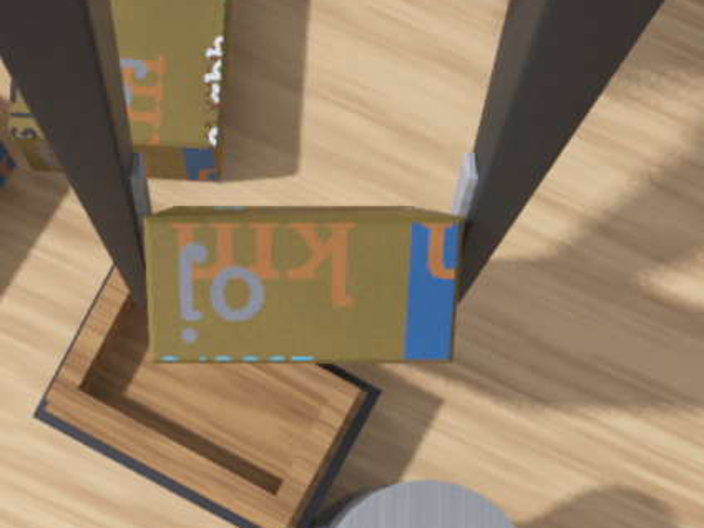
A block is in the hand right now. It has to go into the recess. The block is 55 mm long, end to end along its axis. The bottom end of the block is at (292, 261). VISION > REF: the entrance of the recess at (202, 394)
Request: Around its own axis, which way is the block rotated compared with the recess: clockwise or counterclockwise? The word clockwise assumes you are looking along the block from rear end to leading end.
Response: counterclockwise

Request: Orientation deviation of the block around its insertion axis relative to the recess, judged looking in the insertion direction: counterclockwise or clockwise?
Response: counterclockwise

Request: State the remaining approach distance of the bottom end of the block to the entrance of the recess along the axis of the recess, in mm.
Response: Unclear from nearly end-on: about 3 to 25 mm. A side view would help.
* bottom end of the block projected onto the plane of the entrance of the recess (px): (291, 282)
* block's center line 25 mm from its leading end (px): (296, 273)

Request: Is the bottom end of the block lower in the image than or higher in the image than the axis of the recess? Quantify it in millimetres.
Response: 24.3 mm higher

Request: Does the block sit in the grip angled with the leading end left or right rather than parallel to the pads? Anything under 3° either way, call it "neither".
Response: neither
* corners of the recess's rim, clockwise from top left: (129, 291), (327, 398), (275, 496), (77, 389)

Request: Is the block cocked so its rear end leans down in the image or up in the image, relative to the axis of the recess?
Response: down

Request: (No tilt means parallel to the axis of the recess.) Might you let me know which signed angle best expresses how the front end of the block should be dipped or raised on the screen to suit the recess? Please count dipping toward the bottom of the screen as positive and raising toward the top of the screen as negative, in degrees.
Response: +21°
